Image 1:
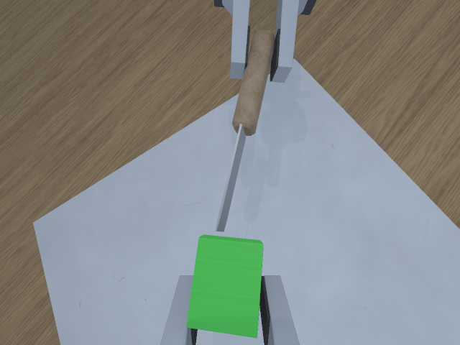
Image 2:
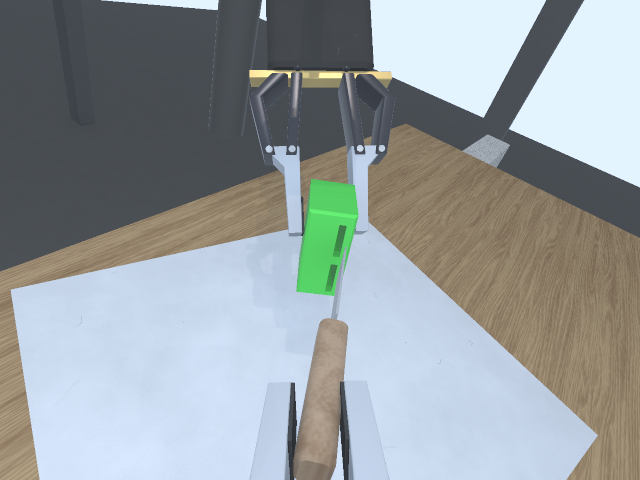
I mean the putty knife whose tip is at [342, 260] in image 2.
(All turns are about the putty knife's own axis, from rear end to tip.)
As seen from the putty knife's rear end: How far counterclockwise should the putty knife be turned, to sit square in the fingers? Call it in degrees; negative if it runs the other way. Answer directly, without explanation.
11
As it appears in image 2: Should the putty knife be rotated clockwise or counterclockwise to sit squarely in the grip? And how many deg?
Counterclockwise, 11°
